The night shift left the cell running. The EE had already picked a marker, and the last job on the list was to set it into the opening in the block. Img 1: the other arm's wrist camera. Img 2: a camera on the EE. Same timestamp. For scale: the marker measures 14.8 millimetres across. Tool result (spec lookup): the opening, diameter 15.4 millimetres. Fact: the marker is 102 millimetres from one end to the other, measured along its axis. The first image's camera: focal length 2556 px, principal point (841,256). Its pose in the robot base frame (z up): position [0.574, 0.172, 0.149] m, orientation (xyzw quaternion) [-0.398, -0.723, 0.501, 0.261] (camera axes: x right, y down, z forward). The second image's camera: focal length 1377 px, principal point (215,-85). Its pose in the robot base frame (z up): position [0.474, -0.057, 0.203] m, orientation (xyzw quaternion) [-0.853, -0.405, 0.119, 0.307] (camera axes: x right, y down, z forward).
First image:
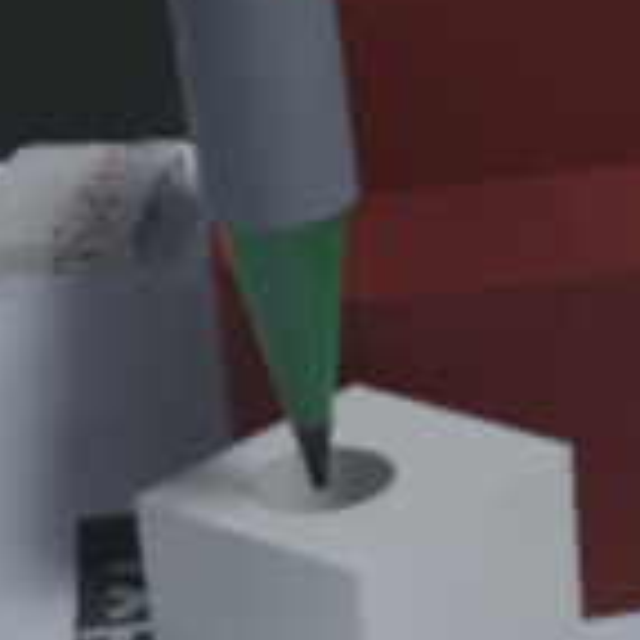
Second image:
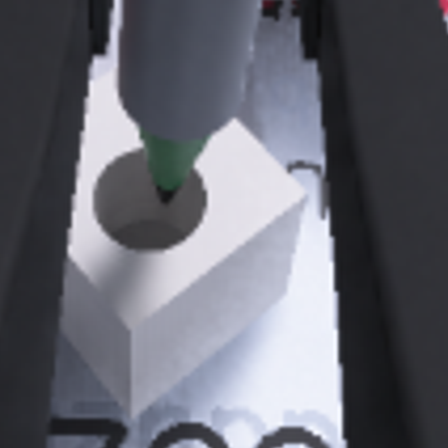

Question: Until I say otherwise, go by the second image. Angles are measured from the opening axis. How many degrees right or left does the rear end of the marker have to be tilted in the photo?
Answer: 2° left.
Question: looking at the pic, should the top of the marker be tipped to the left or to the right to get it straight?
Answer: left
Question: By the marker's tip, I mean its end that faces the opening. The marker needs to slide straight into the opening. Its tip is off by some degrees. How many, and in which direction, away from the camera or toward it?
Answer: 2 degrees, away from the camera.
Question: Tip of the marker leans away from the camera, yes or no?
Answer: Yes
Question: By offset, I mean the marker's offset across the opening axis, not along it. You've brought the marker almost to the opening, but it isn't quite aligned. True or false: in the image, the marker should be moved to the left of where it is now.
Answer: True
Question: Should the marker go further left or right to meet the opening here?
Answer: left
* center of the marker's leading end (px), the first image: (320,487)
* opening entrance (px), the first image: (320,479)
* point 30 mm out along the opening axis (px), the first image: (291,201)
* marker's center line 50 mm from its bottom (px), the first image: (254,14)
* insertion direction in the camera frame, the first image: [0.02, 0.93, 0.36]
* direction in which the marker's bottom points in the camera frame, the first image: [0.04, 0.91, 0.40]
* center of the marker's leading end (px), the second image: (165,199)
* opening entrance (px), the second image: (149,198)
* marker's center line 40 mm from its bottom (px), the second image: (185,45)
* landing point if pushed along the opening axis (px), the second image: (165,200)
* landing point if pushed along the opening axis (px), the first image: (320,488)
